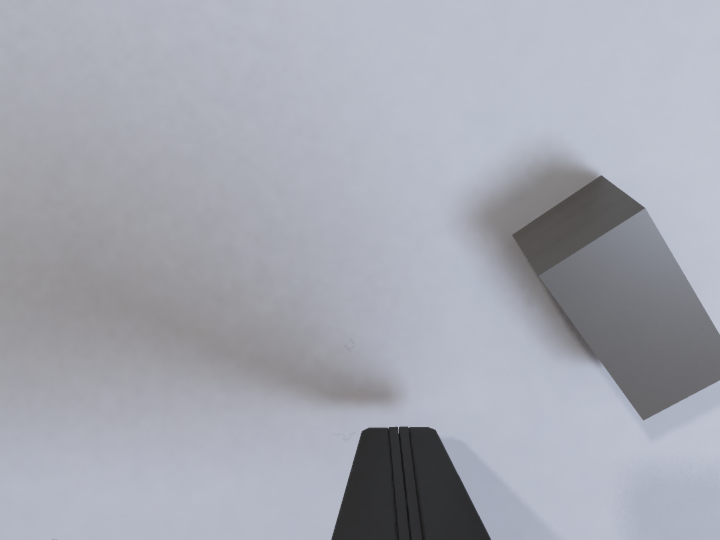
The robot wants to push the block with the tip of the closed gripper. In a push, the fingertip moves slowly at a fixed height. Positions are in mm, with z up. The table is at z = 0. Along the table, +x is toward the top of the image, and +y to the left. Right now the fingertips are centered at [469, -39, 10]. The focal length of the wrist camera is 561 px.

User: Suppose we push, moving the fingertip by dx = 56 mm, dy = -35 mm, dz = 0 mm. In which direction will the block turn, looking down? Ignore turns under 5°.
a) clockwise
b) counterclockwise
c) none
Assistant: a
